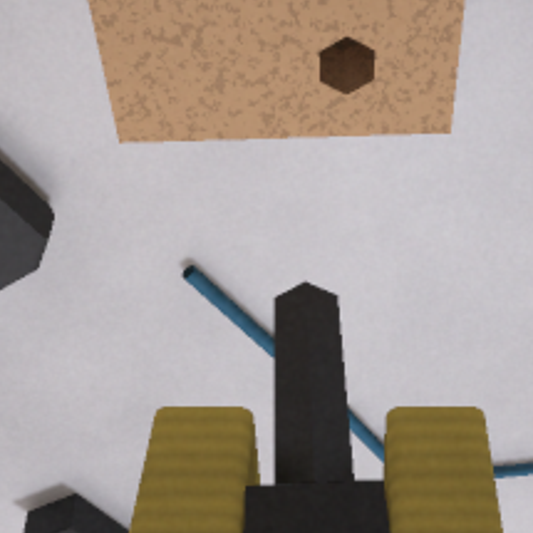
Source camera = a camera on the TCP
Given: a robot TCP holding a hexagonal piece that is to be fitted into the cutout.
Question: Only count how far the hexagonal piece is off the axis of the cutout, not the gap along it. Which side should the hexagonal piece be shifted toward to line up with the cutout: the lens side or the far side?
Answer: the lens side
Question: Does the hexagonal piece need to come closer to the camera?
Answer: Yes.
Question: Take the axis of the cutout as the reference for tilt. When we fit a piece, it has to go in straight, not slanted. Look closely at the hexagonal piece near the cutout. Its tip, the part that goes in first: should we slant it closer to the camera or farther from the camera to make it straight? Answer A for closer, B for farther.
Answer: A
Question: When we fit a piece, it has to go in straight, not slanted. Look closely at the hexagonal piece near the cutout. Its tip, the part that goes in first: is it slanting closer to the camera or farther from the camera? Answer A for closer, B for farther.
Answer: B
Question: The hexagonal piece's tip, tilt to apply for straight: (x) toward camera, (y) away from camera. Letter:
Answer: x
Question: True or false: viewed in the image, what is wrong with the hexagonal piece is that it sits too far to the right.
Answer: False
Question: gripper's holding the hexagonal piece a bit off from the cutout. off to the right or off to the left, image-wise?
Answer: to the left
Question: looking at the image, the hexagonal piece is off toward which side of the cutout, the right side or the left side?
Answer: the left side
